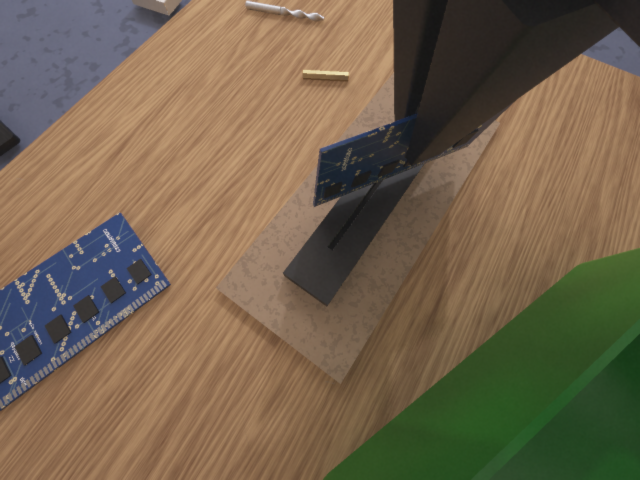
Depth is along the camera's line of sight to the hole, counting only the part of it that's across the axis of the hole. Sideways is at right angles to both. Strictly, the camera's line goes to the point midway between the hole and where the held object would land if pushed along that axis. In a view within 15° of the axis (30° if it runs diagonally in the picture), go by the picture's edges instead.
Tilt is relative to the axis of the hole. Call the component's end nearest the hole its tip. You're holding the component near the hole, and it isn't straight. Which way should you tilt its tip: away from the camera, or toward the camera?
toward

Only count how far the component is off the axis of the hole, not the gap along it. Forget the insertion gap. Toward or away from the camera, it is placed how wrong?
Too far away from the camera

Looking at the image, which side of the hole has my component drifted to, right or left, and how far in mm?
Right, 5.2 mm

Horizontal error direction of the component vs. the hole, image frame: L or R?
R

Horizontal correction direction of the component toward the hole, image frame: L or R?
L

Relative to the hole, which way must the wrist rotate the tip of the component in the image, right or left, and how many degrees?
Right, 5.0 degrees

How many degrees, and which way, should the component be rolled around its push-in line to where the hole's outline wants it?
30.9° counterclockwise.

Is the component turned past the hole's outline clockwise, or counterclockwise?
clockwise
